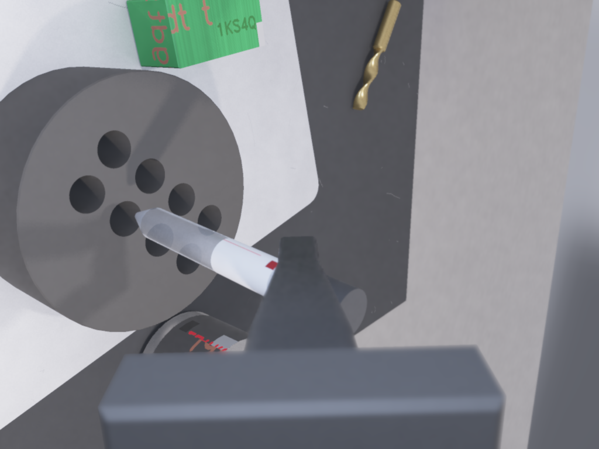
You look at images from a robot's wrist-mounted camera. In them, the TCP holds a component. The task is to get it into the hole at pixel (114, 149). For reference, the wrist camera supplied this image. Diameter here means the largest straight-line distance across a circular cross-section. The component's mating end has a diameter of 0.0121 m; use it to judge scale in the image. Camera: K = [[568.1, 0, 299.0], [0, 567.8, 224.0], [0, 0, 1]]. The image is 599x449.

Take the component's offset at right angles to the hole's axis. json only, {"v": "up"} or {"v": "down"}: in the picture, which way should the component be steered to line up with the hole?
{"v": "up"}

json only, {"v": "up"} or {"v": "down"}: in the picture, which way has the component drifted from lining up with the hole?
{"v": "down"}

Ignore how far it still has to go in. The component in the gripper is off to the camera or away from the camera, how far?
Away from the camera, 7 mm.

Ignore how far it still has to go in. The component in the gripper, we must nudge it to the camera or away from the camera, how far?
To the camera, 7 mm.

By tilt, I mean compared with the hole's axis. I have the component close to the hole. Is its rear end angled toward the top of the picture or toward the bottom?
Bottom
